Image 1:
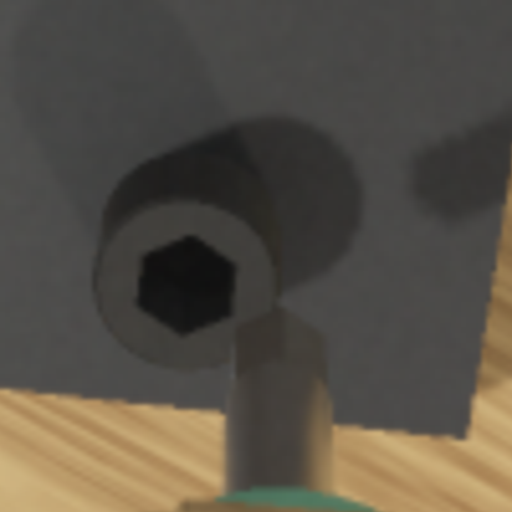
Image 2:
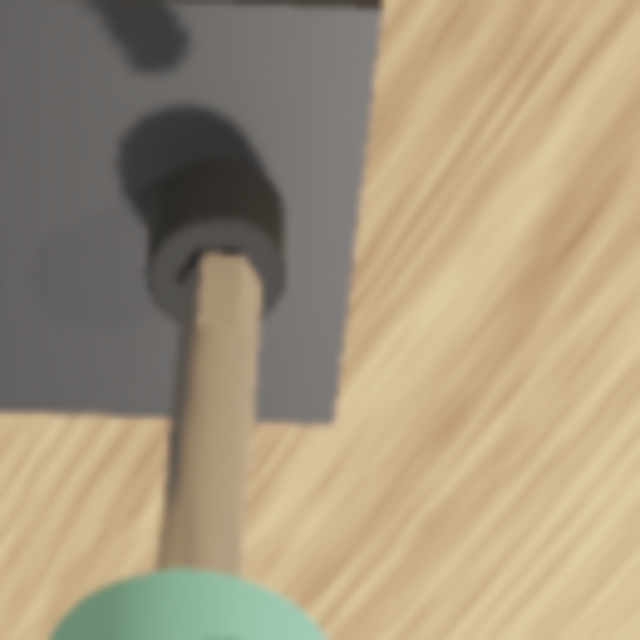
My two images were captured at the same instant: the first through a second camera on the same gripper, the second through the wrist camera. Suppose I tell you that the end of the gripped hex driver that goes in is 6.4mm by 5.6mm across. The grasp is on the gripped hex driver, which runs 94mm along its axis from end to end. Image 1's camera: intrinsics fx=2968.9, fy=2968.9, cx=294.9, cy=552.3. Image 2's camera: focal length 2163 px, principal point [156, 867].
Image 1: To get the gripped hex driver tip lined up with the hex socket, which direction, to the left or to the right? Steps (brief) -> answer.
Tip at [278, 352], hex socket at [186, 285]
Gap along the axis ≈ 8.4 mm
Pushed straight in, it lands at [278, 301]
Its miss has a component of 92.4 px to the right
Scale that way ≈ 15.36 px/mm
Offset = 92.4 / 15.36 = 6.0 mm
=> left
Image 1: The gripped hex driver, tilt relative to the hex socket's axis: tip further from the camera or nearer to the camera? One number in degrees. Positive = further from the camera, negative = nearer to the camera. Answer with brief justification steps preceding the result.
If it were straight, the gripped hex driver would be seen about 23° from end-on
It's seen about 21° from end-on
Its back end leans 23 - 21 = 2° nearer to the camera, so its tip points further from the camera
=> 2
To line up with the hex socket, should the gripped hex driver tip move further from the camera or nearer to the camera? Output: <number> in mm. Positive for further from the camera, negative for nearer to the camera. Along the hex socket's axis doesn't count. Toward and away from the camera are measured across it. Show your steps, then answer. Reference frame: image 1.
Image 1: tip at [278, 352], hex socket at [186, 285]
Image 2: tip at [222, 280], hex socket at [216, 278]
Let g be the gap along the axis, d the offset away from image 1's camera, and s the offset to the right in image 1
s ≈ 6.0 mm
In image 1 it looks 3.6 mm out along the axis: 0.37 g + 0.93 d - 0.04 s = 3.6
In image 2 it looks 0.1 mm out along the axis: 0.59 g - 0.03 d - 0.8 s = 0.1
Solving: g = 8.3 mm, d = 0.8 mm
=> -0.8
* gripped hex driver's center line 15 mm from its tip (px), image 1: [278, 444]
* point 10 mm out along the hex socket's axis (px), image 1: [181, 346]
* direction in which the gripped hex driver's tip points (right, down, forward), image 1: [-0.01, -0.42, 0.91]
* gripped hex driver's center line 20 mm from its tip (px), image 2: [209, 439]
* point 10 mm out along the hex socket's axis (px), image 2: [214, 351]
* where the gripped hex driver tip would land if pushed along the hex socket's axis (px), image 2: [223, 219]
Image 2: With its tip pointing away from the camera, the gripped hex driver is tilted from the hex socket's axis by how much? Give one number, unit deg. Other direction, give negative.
0
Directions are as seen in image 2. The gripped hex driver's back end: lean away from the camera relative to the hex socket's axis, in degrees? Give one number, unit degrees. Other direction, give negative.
0
